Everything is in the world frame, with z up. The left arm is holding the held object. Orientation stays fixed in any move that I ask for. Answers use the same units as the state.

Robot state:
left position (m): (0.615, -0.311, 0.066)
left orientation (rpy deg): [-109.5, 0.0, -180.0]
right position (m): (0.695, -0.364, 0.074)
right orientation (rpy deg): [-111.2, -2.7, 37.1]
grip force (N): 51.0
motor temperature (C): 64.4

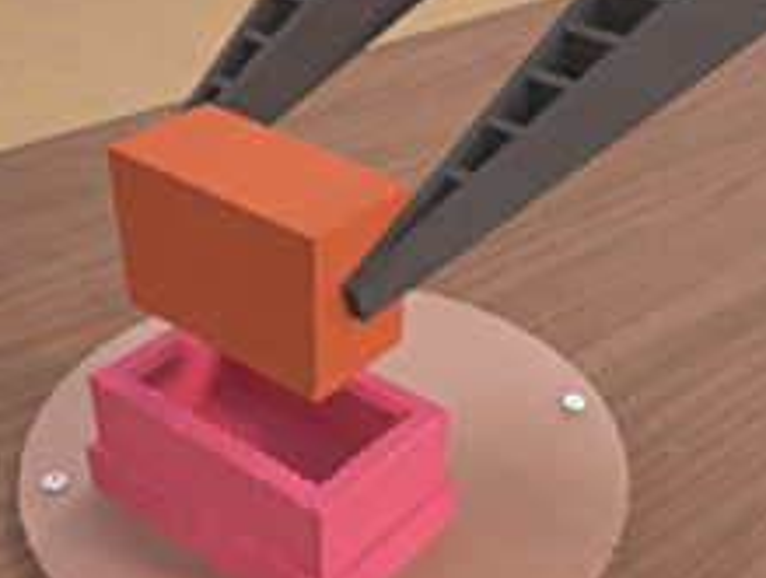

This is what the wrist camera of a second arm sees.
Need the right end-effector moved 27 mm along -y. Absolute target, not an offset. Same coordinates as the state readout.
(0.695, -0.391, 0.074)
